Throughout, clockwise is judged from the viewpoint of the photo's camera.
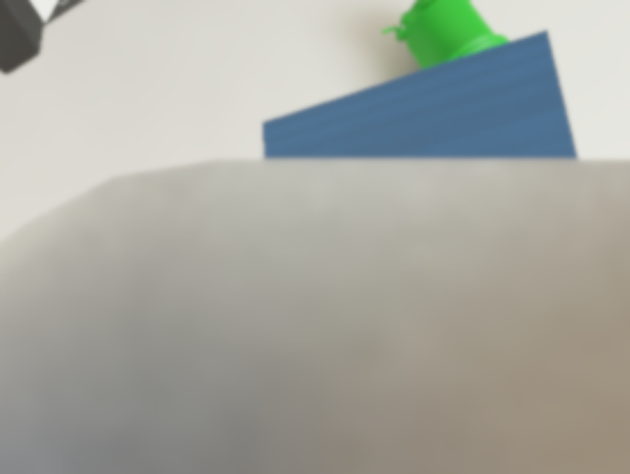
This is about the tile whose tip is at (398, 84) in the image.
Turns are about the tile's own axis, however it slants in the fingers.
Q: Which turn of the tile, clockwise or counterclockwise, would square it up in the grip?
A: clockwise
